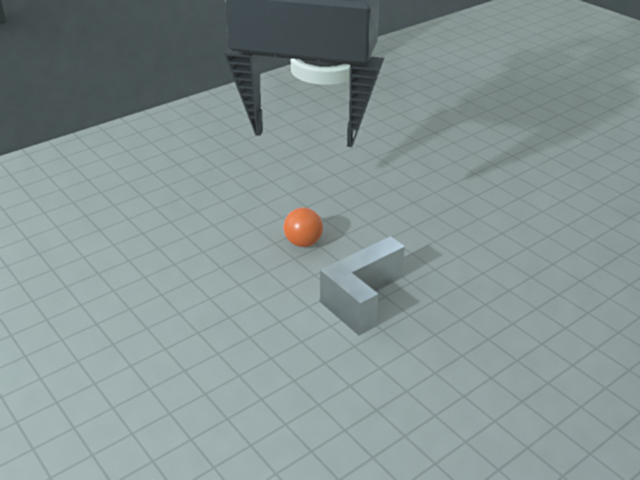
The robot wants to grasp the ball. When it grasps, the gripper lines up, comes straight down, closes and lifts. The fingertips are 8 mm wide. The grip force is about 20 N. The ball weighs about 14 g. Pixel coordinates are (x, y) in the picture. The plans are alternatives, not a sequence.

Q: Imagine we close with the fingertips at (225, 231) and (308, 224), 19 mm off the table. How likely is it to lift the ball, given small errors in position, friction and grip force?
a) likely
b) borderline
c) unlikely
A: c

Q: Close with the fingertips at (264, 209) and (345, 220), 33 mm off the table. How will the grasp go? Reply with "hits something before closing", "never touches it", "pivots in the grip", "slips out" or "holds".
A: slips out

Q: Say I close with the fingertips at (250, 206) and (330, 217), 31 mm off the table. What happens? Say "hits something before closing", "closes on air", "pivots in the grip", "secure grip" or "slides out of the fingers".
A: slides out of the fingers

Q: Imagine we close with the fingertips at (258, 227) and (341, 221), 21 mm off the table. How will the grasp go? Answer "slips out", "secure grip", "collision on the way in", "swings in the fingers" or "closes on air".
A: secure grip

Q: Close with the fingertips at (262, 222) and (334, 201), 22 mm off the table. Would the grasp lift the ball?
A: No.

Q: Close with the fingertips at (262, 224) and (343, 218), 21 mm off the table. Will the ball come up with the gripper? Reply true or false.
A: true
